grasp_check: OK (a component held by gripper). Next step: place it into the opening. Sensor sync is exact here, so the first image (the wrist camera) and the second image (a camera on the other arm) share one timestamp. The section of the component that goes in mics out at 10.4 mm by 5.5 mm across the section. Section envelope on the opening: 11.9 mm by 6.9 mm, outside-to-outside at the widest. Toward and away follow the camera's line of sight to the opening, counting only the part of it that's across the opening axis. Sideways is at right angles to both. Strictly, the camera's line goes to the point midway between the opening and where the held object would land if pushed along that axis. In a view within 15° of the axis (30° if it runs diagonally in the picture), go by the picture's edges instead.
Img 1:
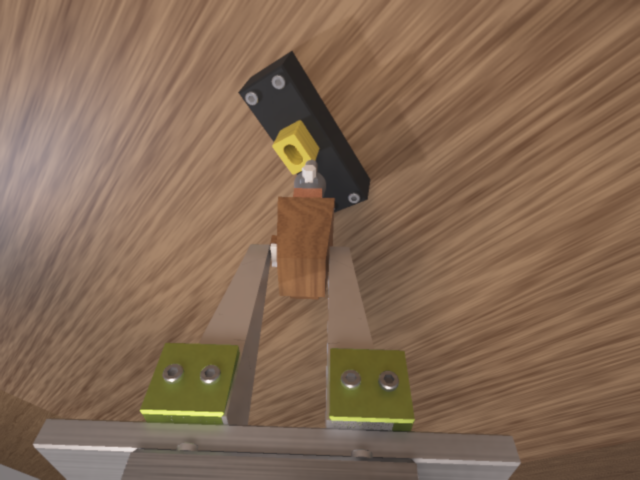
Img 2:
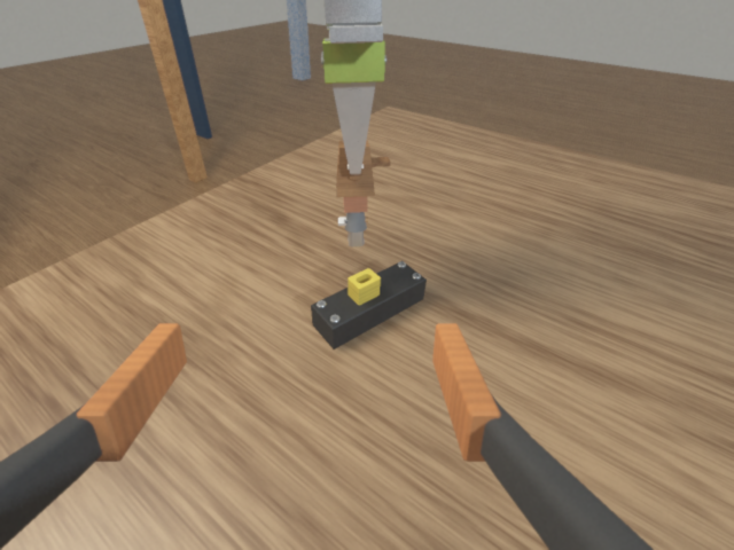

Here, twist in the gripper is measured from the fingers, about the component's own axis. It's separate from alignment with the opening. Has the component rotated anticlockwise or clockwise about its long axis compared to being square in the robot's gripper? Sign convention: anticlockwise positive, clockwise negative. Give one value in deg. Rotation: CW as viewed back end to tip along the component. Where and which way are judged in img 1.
0
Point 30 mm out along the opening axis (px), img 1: [278, 189]

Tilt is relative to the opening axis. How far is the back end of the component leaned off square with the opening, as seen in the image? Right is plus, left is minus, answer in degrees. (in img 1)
7°

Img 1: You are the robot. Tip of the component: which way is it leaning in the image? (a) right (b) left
b

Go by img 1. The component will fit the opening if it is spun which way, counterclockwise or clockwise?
counterclockwise

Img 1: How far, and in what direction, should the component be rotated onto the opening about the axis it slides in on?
33 degrees counterclockwise
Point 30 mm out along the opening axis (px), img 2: [365, 242]
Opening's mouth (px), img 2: [364, 278]
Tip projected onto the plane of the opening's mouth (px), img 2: [355, 266]
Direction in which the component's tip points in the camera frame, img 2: [0.02, 0.85, 0.53]
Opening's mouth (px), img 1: [293, 155]

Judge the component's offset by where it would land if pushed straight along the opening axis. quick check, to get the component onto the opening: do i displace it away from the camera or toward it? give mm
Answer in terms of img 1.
away from the camera, 8.9 mm
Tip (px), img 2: [356, 245]

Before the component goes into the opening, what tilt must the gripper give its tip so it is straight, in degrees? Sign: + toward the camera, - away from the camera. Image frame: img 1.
+4°

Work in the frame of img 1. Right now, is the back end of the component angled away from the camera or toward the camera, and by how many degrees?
Toward the camera, 4 degrees
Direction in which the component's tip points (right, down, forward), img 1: [0.03, -0.64, 0.76]
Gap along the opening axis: 19.1 mm
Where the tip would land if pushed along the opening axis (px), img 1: [318, 148]
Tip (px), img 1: [311, 169]

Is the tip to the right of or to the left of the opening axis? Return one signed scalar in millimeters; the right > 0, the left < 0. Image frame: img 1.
10.2

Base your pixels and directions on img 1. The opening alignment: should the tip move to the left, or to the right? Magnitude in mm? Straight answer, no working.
10.2 mm left
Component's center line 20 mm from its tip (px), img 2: [355, 217]
